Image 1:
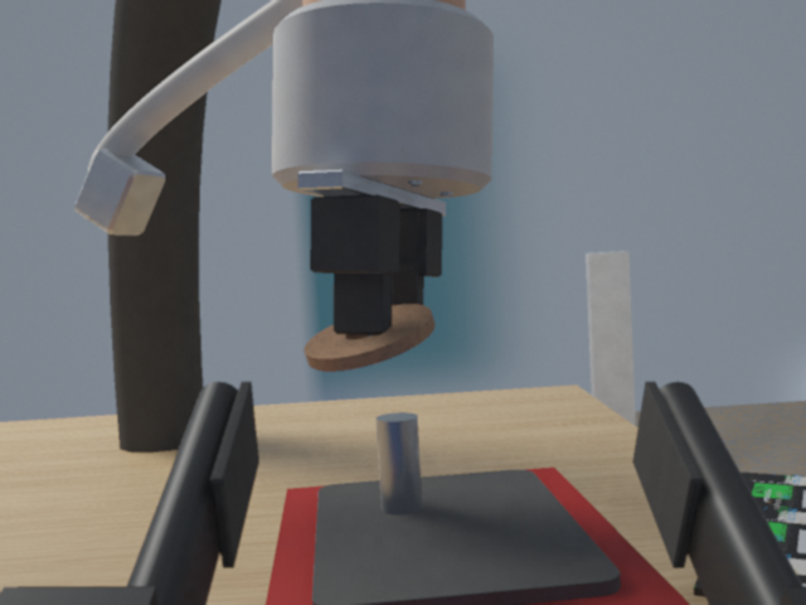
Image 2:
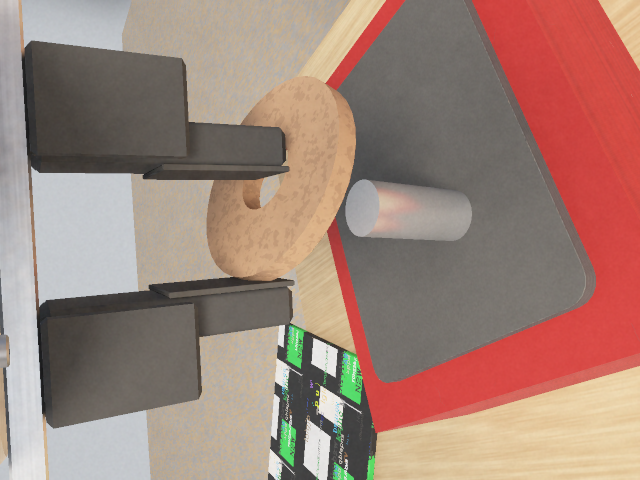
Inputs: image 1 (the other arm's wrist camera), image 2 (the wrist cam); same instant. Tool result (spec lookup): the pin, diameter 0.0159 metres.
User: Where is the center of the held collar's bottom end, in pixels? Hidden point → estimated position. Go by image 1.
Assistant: [371, 342]

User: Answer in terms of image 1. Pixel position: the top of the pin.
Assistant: [396, 416]

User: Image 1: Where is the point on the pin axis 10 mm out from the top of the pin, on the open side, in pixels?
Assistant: [395, 390]

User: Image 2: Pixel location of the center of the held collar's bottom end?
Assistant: [281, 182]

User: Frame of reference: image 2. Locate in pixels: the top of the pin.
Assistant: [361, 208]

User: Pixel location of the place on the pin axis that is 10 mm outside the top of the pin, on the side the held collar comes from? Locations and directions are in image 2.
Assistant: [331, 205]

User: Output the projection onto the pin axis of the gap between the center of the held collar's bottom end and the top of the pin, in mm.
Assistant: 28.6 mm

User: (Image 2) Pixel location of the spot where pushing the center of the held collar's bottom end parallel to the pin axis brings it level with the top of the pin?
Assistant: [376, 192]

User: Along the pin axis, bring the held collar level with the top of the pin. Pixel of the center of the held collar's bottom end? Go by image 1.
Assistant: [376, 418]

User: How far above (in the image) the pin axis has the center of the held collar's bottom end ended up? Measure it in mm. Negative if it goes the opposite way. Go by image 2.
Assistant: 4.6

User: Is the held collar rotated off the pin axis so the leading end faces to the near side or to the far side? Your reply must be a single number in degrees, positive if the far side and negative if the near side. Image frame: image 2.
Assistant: 6

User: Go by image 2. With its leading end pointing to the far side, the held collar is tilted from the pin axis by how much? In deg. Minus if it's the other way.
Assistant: 6

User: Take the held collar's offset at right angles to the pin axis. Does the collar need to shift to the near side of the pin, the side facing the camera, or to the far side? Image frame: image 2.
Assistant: far

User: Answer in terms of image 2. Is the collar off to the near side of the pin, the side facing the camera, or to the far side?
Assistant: near

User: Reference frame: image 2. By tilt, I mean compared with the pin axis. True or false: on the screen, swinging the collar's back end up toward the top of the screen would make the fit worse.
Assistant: True

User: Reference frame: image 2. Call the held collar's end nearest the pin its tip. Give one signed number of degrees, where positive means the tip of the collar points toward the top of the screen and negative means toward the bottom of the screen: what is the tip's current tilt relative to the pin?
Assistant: -16

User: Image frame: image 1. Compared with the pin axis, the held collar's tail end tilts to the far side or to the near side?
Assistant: near side

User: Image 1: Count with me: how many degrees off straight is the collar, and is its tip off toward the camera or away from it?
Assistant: 11 degrees, away from the camera.
